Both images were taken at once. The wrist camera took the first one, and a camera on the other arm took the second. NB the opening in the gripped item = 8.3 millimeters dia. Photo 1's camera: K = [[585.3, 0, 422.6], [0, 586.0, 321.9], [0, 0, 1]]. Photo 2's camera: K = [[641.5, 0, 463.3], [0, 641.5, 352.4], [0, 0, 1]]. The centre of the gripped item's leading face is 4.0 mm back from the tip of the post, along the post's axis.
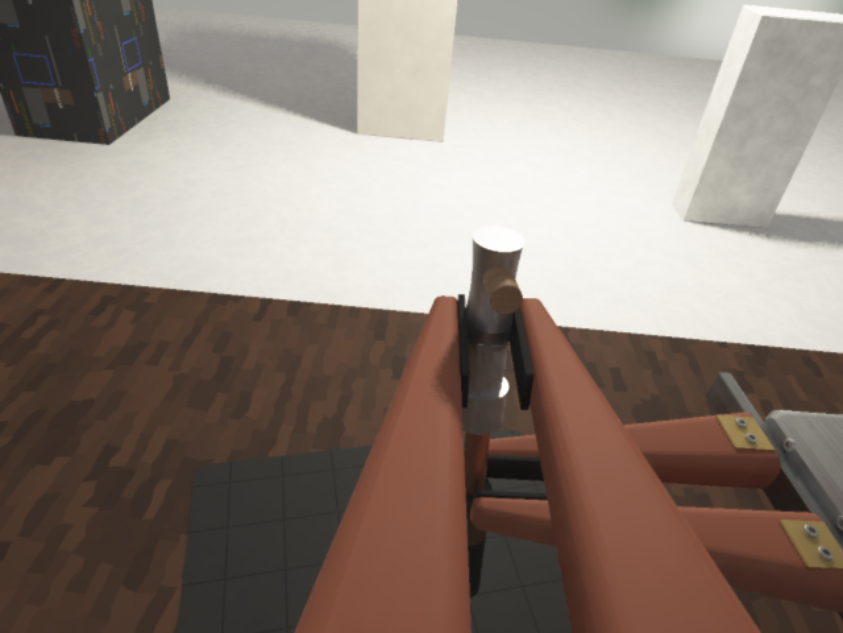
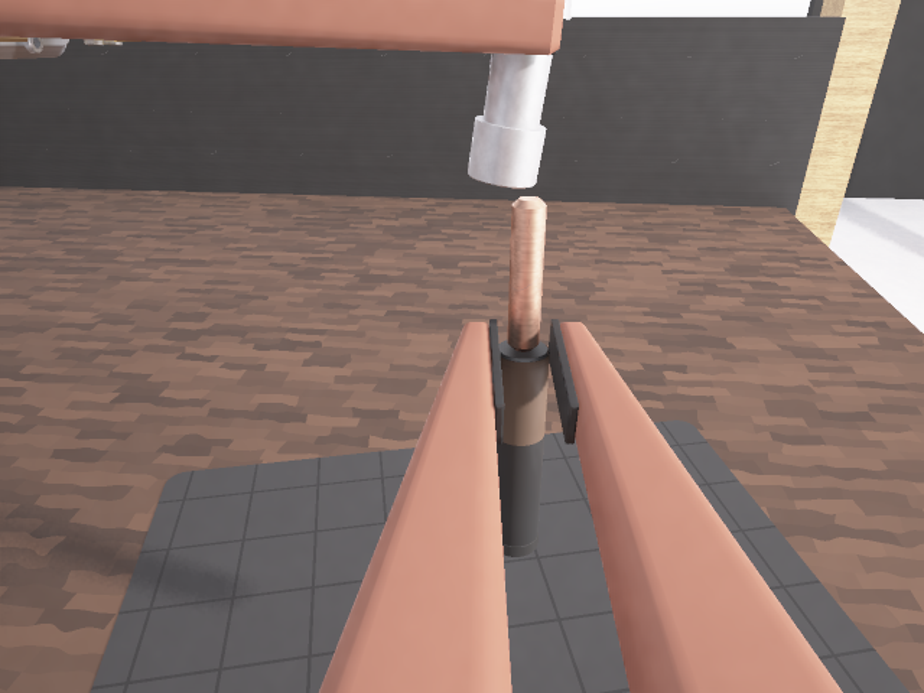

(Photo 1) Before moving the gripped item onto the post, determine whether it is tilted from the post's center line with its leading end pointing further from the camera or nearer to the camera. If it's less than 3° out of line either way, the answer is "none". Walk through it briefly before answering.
Leading end at [476, 417]
50 mm back along its center line: [495, 261]
If it were straight, that would be at [490, 274]
The difference has a component of 15.5 px further from the camera
At about 2.13 px/mm, that's 15.5 / 2.13 = 7.3 mm
Its tail end leans asin(7.3 / 50) = 8° that way, so its leading end points nearer to the camera
Final answer: Nearer
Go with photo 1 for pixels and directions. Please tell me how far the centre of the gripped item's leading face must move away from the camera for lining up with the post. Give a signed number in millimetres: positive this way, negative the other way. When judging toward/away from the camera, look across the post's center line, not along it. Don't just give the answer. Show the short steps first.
Photo 1: leading end at [476, 417], post at [480, 411]
Photo 2: leading end at [501, 178], post at [529, 198]
Let g be the gap along the axis, d the offset away from photo 1's camera, and s the offset to the right in photo 1
s ≈ -0.9 mm
In photo 1 it looks -2.0 mm out along the axis: 0.7 g + 0.72 d = -2.0
In photo 2 it looks 4.2 mm out along the axis: 0.98 g - 0.02 d - 0.21 s = 4.2
Solving: g = 4.0 mm, d = -6.6 mm
Final answer: 6.6
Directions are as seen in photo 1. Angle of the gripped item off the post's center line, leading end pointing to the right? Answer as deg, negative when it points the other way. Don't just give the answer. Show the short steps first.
Leading end at [476, 417]
50 mm back along its center line: [495, 261]
If it were straight, that would be at [490, 274]
The difference has a component of 4.0 px to the right
At about 4.05 px/mm, that's 4.0 / 4.05 = 1.0 mm
Its tail end leans asin(1.0 / 50) = 1° that way, so its leading end points to the left
Final answer: -1
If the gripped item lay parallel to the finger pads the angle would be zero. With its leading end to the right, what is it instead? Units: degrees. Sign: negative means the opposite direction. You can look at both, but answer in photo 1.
-2
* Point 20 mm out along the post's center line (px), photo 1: [485, 362]
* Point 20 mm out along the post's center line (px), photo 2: [533, 104]
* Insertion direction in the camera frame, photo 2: [0.00, 0.90, 0.44]
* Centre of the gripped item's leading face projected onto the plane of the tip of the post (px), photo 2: [501, 196]
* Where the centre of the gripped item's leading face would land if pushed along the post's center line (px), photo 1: [475, 426]
